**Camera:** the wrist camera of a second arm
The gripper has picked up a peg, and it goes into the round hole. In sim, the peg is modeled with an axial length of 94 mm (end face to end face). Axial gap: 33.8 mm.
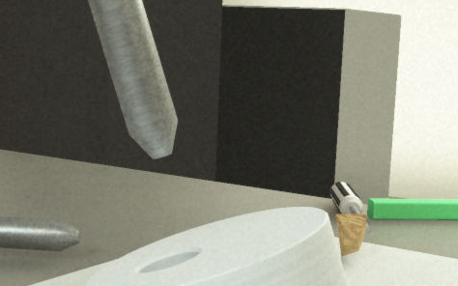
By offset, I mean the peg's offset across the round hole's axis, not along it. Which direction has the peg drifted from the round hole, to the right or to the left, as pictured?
It has drifted to the right.

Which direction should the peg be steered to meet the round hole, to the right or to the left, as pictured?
It should be steered to the left.

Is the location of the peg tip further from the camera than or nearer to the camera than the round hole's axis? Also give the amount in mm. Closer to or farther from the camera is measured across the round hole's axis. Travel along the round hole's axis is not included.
Further, 8 mm

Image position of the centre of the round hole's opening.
(168, 259)

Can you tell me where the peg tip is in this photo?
(162, 156)

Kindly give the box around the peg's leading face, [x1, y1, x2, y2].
[153, 153, 171, 159]

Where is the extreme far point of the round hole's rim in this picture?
(166, 253)

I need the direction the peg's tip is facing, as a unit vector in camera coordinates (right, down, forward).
[0.28, 0.95, 0.11]

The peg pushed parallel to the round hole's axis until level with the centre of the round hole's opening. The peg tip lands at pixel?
(190, 248)

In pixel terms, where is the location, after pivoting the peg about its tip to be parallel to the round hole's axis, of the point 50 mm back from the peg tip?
(119, 15)
